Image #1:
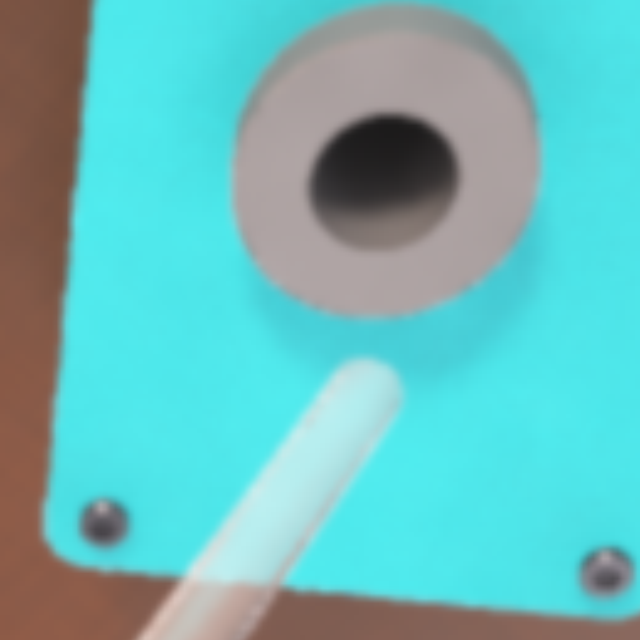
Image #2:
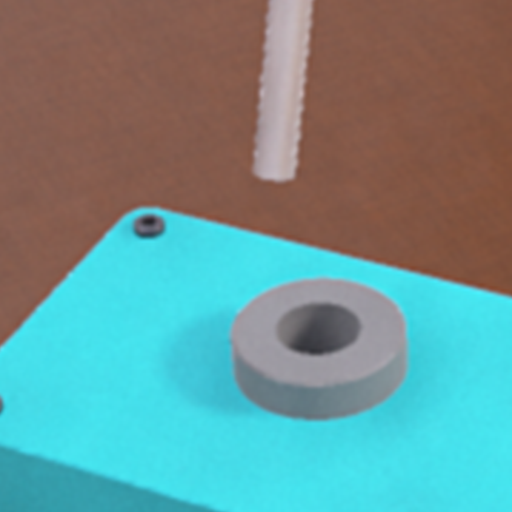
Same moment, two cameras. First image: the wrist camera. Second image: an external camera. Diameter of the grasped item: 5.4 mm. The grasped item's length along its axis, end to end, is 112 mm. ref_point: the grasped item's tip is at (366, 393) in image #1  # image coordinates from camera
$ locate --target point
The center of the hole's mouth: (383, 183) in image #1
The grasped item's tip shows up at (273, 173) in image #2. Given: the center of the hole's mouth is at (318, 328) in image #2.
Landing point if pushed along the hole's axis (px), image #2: (284, 317)

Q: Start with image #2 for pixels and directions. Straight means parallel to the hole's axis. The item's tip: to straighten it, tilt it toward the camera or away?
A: Away, by 15°.

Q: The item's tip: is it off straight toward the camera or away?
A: Toward, by 15°.
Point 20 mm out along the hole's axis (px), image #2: (311, 208)
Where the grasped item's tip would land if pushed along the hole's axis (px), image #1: (367, 246)
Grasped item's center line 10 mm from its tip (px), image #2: (281, 100)
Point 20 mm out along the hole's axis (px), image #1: (383, 301)
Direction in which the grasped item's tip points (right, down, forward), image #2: [-0.10, 0.91, 0.40]

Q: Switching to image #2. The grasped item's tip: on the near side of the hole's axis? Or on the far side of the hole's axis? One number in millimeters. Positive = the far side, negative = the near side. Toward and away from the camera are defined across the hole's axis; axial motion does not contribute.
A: +2.9

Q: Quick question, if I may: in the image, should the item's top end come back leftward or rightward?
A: It should come back 9° leftward.

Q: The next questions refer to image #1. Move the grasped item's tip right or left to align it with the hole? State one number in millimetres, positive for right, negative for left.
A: +1.2

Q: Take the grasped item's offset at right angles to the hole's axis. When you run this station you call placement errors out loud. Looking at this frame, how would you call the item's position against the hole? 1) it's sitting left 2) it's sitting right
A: 1

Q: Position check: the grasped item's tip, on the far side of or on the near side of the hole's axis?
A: Far side
